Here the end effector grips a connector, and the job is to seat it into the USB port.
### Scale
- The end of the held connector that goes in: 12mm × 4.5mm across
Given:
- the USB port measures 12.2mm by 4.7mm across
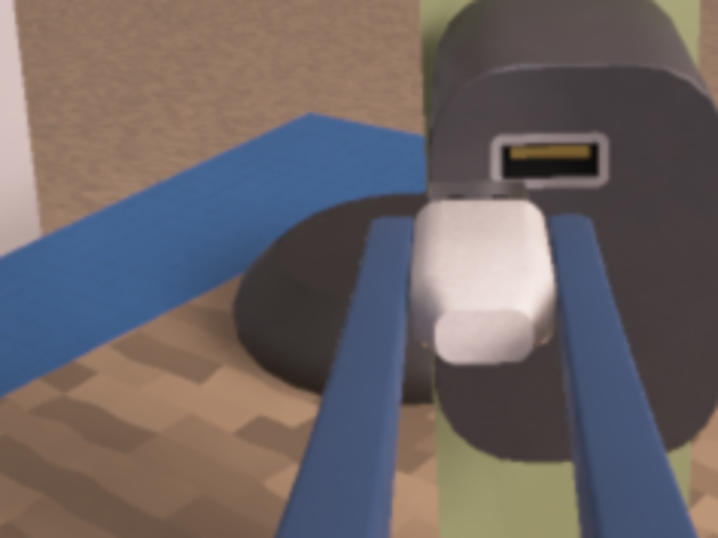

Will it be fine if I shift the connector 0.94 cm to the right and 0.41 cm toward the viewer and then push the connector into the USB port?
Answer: Yes. It's already straight, so go ahead.
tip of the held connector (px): [477, 197]
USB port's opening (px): [550, 160]
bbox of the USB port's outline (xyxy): [500, 141, 599, 179]
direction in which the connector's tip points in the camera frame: [0.00, -0.25, 0.97]
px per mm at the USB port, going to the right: 8.1
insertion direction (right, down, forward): [0.02, -0.27, 0.96]
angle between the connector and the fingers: 3°
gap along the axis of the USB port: 0.03 cm
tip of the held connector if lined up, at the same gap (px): [550, 161]
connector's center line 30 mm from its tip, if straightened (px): [478, 310]
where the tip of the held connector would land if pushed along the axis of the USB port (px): [477, 196]
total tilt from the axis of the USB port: 2°
